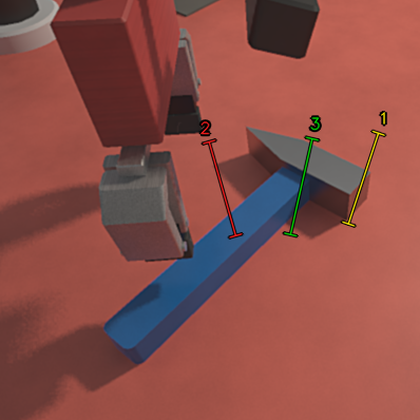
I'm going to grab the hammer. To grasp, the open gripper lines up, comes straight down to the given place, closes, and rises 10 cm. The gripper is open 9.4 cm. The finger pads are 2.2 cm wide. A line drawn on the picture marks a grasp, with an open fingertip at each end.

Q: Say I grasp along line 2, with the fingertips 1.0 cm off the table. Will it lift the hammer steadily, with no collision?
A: No.
